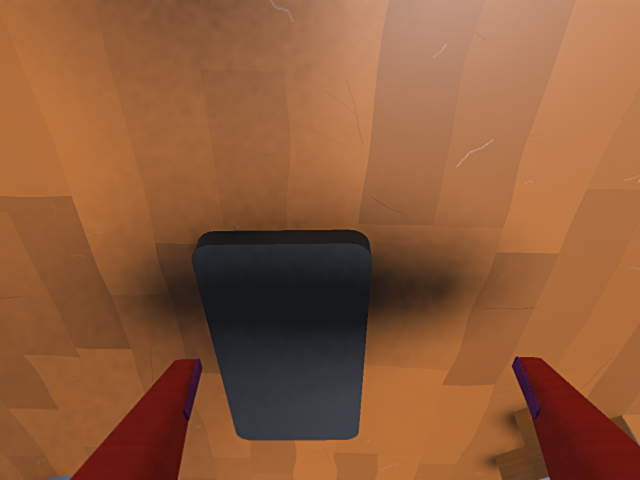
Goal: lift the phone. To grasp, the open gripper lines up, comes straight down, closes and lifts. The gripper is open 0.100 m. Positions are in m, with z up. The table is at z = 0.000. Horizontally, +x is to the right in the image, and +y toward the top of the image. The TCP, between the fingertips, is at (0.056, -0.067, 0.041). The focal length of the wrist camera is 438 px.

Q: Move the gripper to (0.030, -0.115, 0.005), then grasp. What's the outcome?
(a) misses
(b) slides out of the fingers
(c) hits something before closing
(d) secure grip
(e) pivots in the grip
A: d
